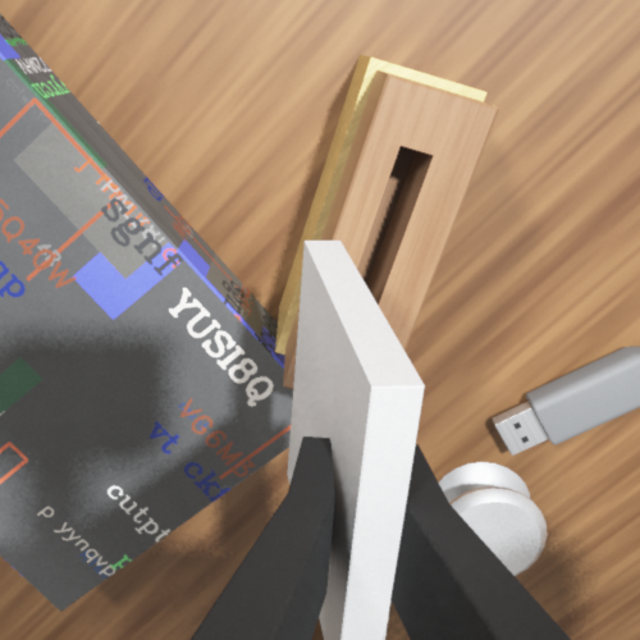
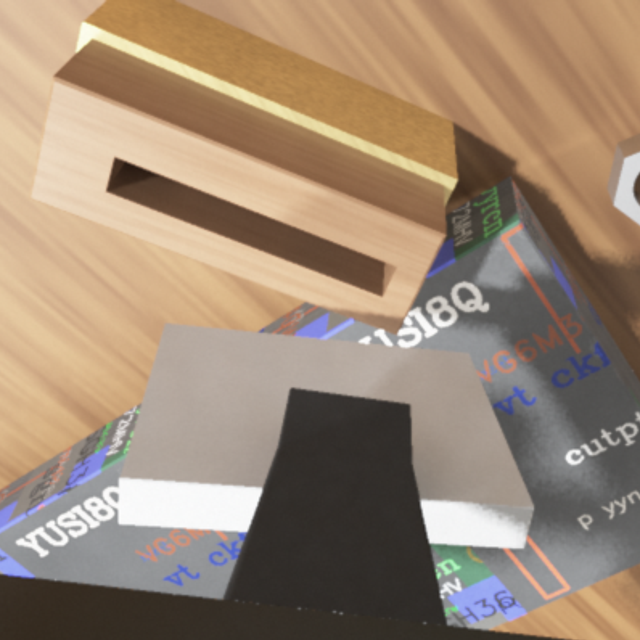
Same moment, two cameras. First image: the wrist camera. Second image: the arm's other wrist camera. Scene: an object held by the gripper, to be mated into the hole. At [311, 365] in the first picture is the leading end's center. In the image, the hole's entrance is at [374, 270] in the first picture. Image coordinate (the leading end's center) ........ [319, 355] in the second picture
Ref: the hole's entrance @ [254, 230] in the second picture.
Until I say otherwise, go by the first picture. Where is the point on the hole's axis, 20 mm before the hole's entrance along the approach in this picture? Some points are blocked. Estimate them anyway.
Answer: [383, 300]

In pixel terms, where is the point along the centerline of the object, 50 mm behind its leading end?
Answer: [373, 547]

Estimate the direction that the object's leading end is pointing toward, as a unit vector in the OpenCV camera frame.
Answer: [-0.09, -0.41, 0.91]

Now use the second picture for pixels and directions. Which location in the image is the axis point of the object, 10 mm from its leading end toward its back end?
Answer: [321, 379]

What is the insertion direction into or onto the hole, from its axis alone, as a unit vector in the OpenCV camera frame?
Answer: [0.00, -0.60, 0.80]

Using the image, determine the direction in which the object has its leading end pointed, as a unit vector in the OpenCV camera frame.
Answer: [-0.12, -0.47, 0.87]

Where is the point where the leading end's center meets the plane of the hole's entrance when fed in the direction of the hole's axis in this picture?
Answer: [327, 302]

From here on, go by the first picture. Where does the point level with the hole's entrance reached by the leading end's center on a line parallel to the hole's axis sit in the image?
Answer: [310, 330]

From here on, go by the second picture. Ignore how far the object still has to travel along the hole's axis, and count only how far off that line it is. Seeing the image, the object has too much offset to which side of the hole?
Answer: The right

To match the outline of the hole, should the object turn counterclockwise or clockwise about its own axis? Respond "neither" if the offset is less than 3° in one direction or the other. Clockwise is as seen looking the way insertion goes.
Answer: clockwise

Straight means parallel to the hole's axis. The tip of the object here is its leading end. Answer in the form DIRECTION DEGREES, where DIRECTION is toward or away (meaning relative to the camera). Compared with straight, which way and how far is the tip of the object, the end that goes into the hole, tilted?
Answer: away 10

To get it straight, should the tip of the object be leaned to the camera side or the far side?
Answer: Lean it 10° to the camera side.

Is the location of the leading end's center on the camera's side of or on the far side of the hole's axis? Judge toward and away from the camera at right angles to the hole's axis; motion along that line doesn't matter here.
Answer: far side

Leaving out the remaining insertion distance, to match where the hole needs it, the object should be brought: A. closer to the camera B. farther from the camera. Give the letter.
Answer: A

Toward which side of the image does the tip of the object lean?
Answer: Left

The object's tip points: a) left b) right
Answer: a
